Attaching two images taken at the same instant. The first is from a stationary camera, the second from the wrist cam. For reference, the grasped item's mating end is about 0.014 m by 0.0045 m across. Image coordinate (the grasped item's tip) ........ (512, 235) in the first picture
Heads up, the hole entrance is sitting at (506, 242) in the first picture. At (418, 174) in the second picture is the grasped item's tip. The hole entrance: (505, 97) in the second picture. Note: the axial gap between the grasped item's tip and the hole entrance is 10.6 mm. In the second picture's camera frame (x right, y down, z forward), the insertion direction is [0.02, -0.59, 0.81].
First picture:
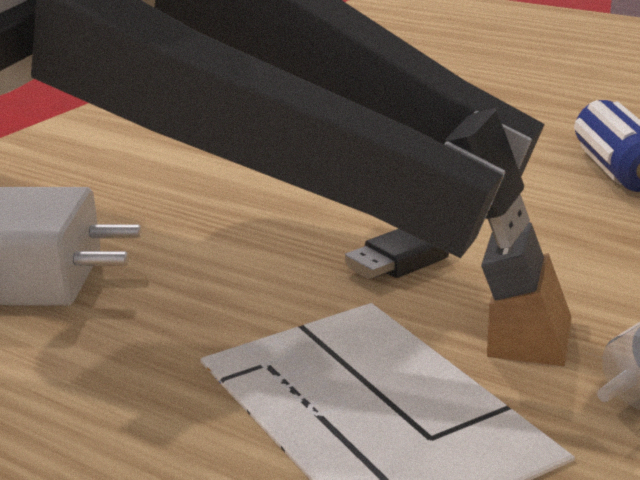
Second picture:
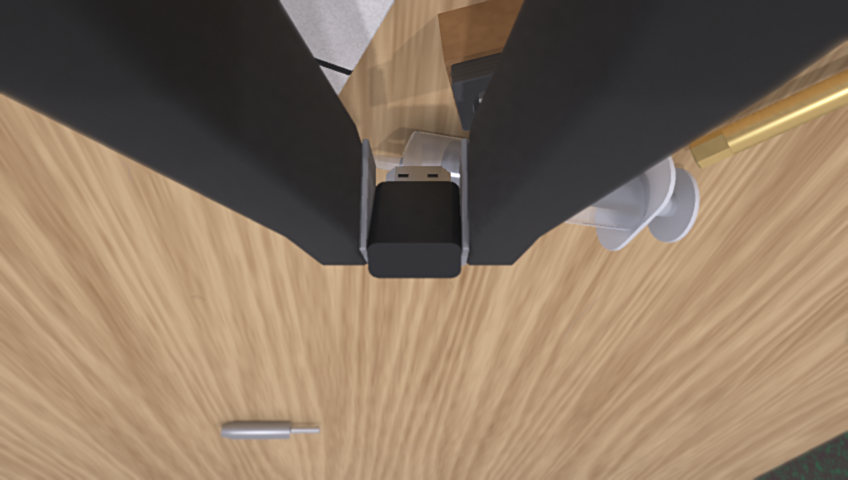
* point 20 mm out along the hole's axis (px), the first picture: (481, 177)
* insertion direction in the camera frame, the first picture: [0.38, 0.87, 0.32]
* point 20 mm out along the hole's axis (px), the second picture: (513, 140)
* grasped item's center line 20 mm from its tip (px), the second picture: (416, 227)
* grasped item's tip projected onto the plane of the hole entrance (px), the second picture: (419, 151)
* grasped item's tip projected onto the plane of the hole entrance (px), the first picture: (526, 271)
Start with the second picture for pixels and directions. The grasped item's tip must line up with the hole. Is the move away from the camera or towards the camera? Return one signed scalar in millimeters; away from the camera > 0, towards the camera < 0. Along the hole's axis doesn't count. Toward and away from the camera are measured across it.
-12
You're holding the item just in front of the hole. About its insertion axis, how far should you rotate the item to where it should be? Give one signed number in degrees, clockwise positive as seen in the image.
-14°
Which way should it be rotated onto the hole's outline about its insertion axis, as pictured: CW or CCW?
CCW
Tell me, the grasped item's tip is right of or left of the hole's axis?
left
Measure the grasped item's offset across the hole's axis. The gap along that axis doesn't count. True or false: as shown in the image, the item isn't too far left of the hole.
False
